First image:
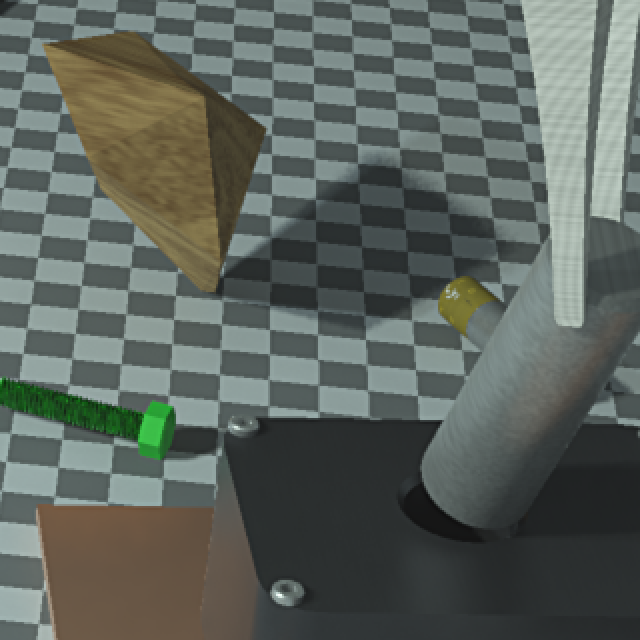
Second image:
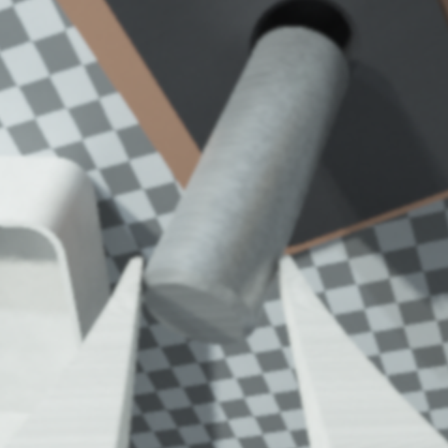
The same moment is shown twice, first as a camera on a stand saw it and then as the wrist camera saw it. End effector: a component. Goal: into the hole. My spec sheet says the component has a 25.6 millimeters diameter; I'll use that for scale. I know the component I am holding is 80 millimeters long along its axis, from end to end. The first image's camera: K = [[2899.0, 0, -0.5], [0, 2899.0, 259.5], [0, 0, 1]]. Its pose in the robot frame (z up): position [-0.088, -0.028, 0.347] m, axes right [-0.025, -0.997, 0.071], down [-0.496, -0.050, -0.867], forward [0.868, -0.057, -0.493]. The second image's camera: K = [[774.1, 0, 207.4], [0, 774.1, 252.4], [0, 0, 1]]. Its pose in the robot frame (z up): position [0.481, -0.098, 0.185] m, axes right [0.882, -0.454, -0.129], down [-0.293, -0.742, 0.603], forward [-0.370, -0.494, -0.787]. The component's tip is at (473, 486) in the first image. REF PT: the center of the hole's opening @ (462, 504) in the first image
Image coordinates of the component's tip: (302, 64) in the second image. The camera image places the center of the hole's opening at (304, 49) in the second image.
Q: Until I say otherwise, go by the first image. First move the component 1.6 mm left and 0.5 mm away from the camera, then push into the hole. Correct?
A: No. Tilt the component's rear end 13 deg left and 17 deg away from the camera, pivoting on its tip. Then make that move, and push it straight in.
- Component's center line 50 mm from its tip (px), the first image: (556, 348)
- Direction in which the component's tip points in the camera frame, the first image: [-0.23, 0.64, 0.74]
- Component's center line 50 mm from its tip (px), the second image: (240, 207)
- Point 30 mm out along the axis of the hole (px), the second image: (300, 100)
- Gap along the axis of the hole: 5.7 mm
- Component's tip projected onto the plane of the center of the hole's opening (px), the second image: (303, 55)
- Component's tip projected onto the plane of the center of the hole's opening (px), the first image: (469, 507)
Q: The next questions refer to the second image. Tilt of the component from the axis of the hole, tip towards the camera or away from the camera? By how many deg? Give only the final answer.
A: Towards, 17 deg
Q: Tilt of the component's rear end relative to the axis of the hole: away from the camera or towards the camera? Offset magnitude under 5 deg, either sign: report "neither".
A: Away
